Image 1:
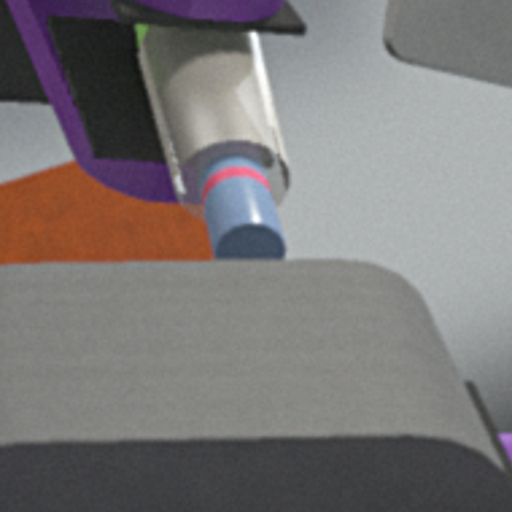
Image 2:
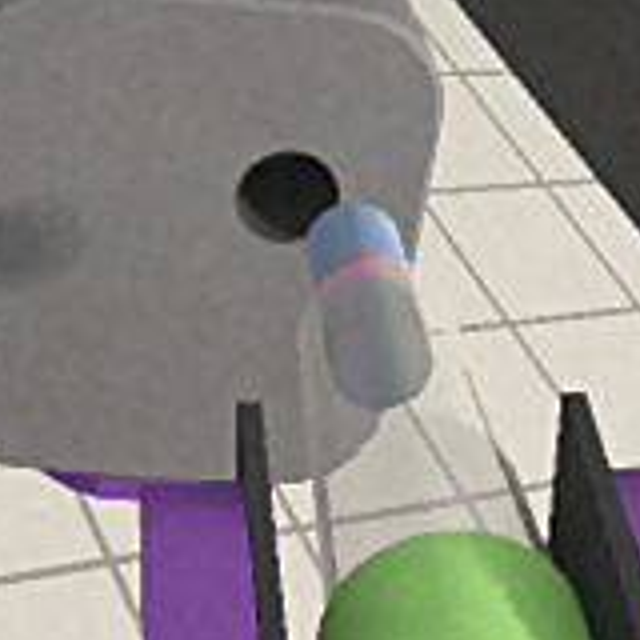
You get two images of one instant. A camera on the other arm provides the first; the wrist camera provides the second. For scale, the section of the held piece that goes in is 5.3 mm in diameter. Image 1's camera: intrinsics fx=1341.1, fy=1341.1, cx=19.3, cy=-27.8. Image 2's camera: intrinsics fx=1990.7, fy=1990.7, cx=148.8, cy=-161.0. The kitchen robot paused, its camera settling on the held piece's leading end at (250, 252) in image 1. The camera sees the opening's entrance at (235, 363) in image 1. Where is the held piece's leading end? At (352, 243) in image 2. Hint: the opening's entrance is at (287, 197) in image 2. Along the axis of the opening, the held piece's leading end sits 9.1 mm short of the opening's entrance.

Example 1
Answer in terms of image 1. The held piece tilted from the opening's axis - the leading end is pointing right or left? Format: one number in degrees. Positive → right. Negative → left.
-1
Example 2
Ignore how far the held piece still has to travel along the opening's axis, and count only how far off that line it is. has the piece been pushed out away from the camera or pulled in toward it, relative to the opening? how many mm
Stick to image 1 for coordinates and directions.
pulled in toward the camera, 1.5 mm
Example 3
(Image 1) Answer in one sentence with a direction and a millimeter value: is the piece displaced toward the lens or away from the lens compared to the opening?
It is displaced 1.5 mm toward the lens.
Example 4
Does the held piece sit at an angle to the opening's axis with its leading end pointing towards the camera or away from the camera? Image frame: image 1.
towards
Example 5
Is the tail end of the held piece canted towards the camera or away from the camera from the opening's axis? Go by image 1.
away
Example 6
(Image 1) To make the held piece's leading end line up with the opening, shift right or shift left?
left
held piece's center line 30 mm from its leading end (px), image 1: (202, 67)
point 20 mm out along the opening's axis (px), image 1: (192, 194)
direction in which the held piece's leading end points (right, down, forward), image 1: [-0.01, 0.38, -0.92]
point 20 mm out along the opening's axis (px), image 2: (332, 392)
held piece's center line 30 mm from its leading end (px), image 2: (436, 590)
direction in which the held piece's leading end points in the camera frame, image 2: [-0.02, -0.30, 0.95]
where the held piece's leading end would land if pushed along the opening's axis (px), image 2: (329, 164)
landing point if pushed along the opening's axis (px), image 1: (275, 335)
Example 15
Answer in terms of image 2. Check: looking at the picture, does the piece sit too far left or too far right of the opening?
Too far right
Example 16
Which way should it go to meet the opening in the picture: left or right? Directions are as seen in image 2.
Left
